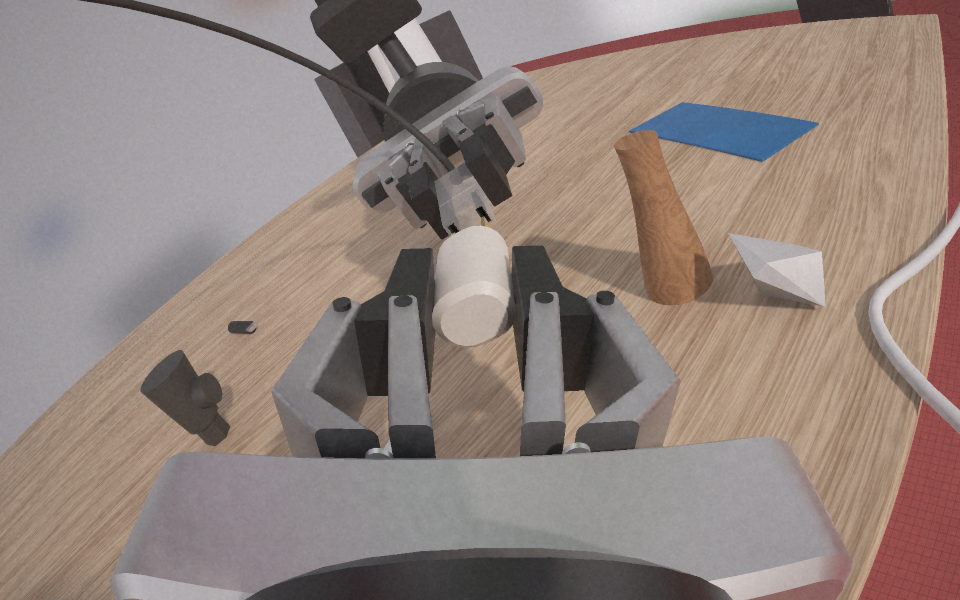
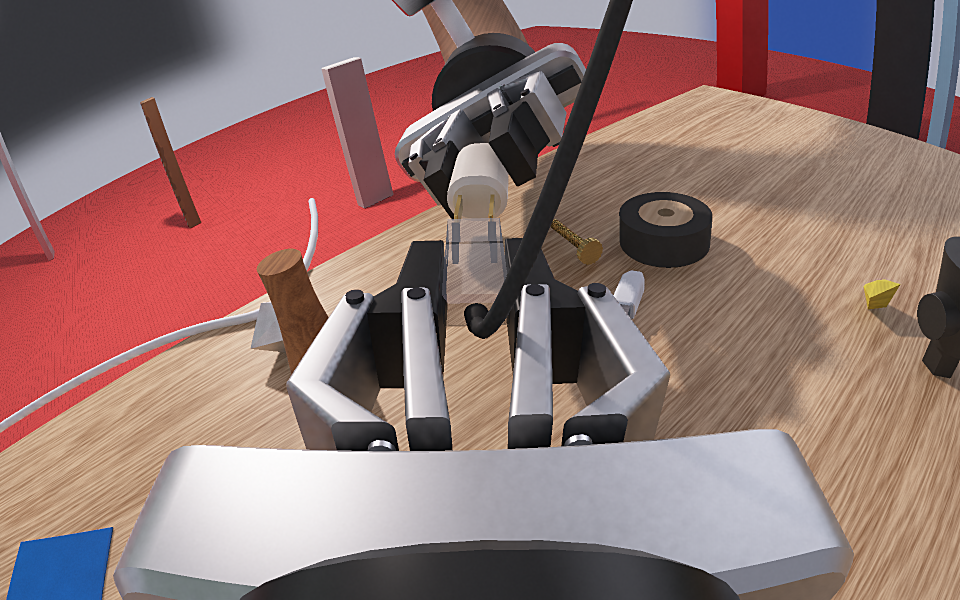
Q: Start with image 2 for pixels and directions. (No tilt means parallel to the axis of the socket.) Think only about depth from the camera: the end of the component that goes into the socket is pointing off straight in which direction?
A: Away from the camera
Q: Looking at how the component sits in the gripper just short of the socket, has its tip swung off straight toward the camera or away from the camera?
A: Its tip has swung 4° away from the camera.
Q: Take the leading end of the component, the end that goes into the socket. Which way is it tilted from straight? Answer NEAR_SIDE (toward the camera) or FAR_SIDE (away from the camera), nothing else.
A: FAR_SIDE
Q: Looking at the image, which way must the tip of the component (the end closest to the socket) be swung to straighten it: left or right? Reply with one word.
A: right
